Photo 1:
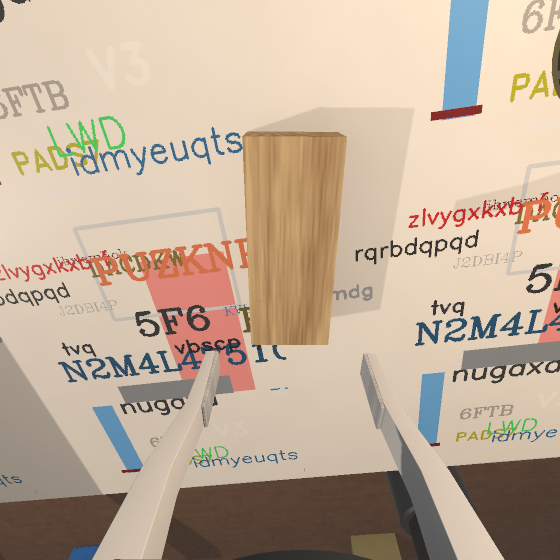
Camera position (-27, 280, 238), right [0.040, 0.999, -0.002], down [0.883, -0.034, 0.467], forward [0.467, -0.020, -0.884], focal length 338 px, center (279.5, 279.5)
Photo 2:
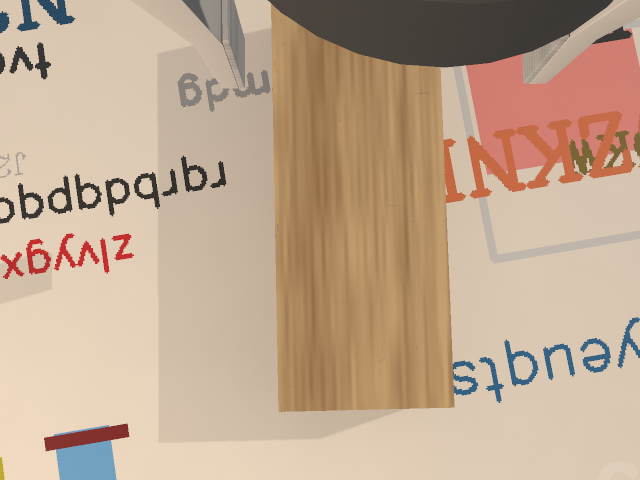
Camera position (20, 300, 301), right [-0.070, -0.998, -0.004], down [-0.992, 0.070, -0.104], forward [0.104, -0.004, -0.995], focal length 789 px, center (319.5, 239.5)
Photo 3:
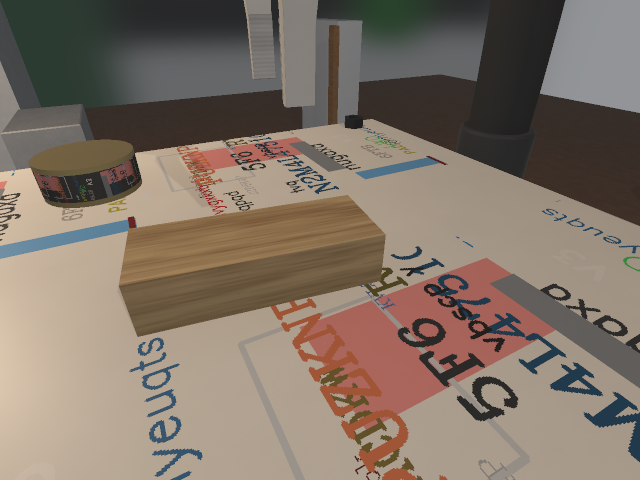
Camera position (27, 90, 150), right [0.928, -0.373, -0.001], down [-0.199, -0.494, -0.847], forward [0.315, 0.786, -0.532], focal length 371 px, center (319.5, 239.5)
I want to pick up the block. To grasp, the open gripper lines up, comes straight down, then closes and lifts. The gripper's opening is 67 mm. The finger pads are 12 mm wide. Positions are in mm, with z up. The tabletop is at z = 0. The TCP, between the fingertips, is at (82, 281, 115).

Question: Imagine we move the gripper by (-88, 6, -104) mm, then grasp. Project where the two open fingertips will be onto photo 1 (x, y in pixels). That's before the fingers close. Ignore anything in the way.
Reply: (238, 138) and (346, 140)

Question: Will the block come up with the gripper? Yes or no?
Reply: Yes

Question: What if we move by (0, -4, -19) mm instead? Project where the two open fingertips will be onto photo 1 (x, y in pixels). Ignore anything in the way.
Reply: (216, 337) and (345, 339)

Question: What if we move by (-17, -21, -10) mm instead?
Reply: (173, 320) and (314, 322)

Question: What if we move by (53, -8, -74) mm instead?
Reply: (234, 348) and (324, 350)

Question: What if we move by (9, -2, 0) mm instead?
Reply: (216, 375) and (355, 377)
